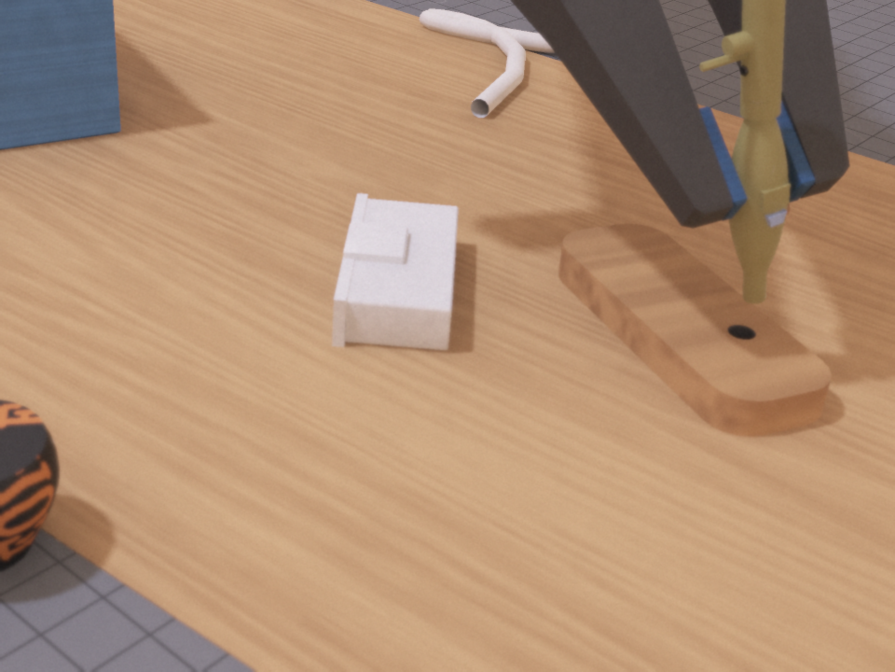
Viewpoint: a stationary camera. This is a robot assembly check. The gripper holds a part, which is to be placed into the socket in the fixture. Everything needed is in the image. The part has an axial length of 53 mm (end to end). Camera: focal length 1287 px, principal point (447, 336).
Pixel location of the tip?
(754, 297)
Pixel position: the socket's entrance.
(741, 332)
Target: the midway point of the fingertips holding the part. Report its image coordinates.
(767, 202)
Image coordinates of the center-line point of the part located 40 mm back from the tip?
(761, 71)
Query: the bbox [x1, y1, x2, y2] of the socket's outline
[728, 325, 754, 339]
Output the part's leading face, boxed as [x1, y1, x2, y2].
[742, 291, 766, 304]
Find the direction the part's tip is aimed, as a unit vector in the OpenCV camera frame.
[0.11, 0.81, 0.57]
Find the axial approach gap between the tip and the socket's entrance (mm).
7.4 mm
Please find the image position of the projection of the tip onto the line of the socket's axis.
(750, 294)
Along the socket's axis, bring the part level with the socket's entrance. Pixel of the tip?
(745, 335)
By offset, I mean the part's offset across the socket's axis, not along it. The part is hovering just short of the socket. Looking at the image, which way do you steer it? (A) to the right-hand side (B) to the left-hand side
B
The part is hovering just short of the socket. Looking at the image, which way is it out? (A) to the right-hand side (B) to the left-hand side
A
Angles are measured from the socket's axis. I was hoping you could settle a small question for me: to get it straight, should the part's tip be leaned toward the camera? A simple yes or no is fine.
Yes
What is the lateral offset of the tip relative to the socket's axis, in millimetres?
1.2 mm
